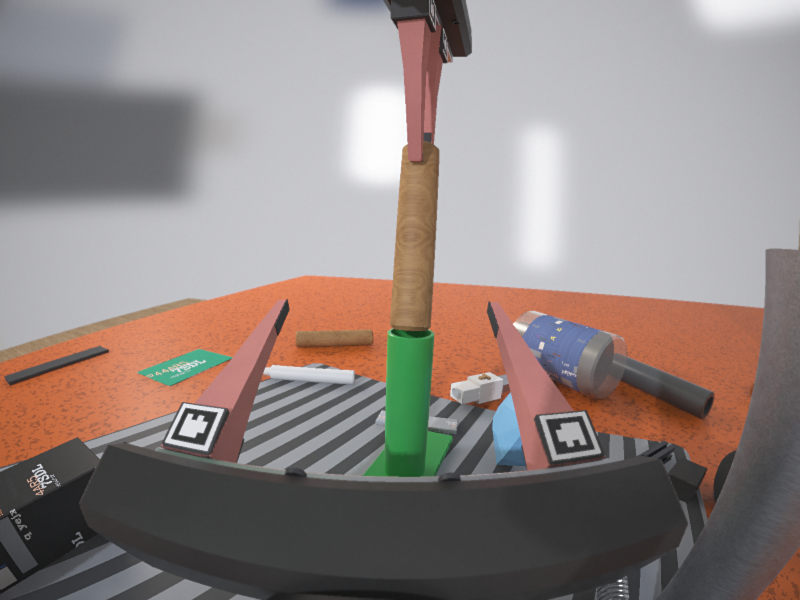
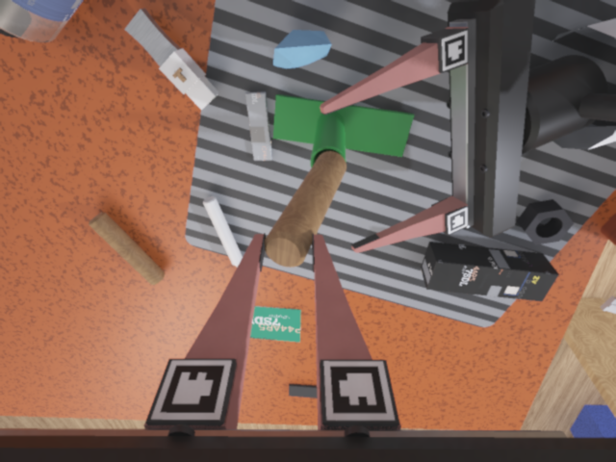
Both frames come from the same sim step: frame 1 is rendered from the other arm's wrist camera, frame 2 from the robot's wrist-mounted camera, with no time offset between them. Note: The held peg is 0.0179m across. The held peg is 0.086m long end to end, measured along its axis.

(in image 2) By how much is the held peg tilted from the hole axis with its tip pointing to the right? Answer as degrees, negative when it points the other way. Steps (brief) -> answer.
Tip at (331, 164)
50 mm back along its center line: (308, 207)
If it were straight, that would be at (330, 207)
The difference has a component of 21.8 px to the left
At about 2.11 px/mm, that's 21.8 / 2.11 = 10.3 mm
Its tail end leans asin(10.3 / 50) = 12° that way, so its tip points to the right
So: 12

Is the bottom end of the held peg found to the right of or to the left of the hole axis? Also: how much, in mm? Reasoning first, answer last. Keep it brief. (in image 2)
Tip at (331, 164), hole at (327, 163)
Gap along the axis ≈ 1.6 mm
Pushed straight in, it lands at (332, 163)
Its miss has a component of 4.0 px to the right
Scale that way ≈ 1.69 px/mm
Offset = 4.0 / 1.69 = 2.4 mm
So: right, 2.4 mm

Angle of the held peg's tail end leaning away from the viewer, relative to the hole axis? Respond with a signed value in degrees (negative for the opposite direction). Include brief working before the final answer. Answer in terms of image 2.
Tip at (331, 164)
50 mm back along its center line: (308, 207)
If it were straight, that would be at (330, 207)
The difference has a component of 2.7 px away from the viewer
At about 1.83 px/mm, that's 2.7 / 1.83 = 1.5 mm
Its tail end leans asin(1.5 / 50) = 2° that way, so its tip points toward the viewer
So: 2
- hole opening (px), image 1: (411, 332)
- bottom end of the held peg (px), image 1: (410, 329)
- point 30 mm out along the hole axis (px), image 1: (414, 264)
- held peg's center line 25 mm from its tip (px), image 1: (413, 273)
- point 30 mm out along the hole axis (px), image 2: (326, 186)
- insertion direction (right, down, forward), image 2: [0.07, -0.55, 0.83]
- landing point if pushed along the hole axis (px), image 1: (409, 333)

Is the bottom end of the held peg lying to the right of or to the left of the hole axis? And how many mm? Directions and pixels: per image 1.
left, 0.5 mm

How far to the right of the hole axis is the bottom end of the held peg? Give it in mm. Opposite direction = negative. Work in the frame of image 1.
-0.5

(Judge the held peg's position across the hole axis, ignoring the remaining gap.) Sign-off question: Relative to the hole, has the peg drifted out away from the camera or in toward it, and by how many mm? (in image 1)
In toward the camera, 2.3 mm

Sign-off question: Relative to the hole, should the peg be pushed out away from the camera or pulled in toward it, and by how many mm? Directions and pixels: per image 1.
Out away from the camera, 2.3 mm
